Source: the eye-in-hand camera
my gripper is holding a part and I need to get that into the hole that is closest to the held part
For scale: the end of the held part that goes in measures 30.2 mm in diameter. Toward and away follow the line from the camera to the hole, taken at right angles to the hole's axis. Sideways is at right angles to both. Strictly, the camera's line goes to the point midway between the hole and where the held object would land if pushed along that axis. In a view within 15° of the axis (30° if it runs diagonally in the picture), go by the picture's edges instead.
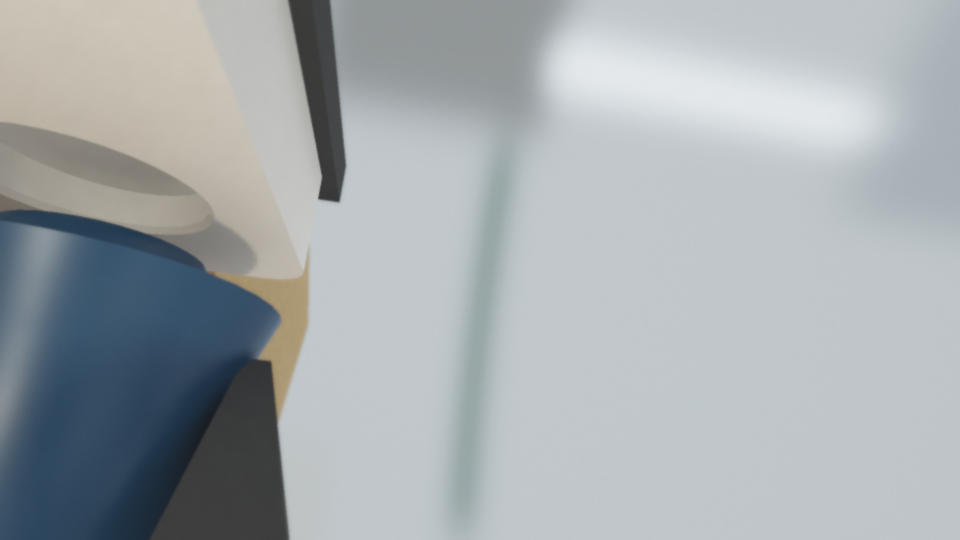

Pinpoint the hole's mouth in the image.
[86, 188]
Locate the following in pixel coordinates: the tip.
[105, 252]
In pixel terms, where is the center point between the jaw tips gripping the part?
[87, 358]
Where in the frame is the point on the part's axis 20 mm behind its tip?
[61, 382]
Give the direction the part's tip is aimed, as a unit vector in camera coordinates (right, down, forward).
[0.07, -0.93, 0.35]
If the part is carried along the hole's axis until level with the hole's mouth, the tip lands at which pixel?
[116, 217]
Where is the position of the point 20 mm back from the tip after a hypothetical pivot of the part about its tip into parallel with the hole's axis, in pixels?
[63, 383]
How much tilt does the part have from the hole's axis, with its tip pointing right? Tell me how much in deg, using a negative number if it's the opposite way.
0
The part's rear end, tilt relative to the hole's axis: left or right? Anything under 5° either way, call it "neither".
neither
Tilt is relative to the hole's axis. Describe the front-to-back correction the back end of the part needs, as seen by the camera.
Leaning away from the camera
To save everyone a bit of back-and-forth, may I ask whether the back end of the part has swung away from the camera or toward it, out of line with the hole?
Toward
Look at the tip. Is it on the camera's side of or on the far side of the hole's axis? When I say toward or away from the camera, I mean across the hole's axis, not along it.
far side
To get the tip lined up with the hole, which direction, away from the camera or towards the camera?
towards
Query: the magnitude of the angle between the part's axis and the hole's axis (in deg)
2
